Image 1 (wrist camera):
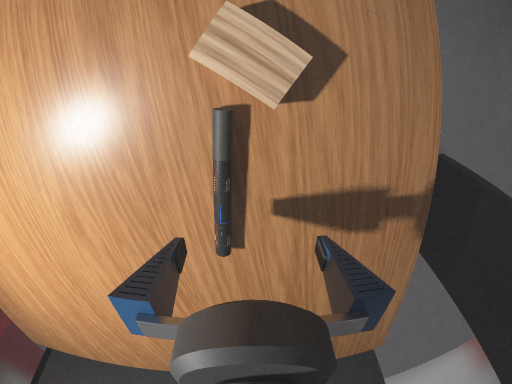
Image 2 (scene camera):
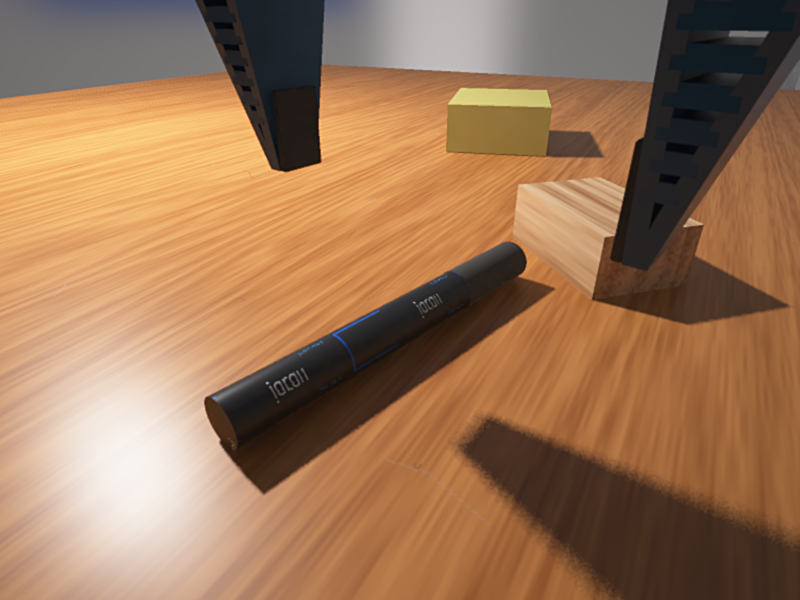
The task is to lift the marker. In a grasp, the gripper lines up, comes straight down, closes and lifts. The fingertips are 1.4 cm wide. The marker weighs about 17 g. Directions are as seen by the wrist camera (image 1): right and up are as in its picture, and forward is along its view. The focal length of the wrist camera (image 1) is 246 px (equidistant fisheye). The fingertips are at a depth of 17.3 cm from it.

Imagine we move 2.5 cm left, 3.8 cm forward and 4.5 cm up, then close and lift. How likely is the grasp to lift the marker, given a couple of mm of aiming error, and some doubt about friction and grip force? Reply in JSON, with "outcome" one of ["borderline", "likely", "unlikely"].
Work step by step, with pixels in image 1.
Open fingertips: (170, 185) and (278, 183)
Their height above the table: 0.7 cm
Way in: clear.
The fingers overlap it by 0.9 cm from their tips.
Width at the pads: 1.6 cm
Once gripped, the pads press on it head-on.
Weight: about 17 g
Center of mass: (222, 190), 0.5 cm horizontally from the middle of where it's gripped
The pads can hold that.
Answer: {"outcome": "likely"}
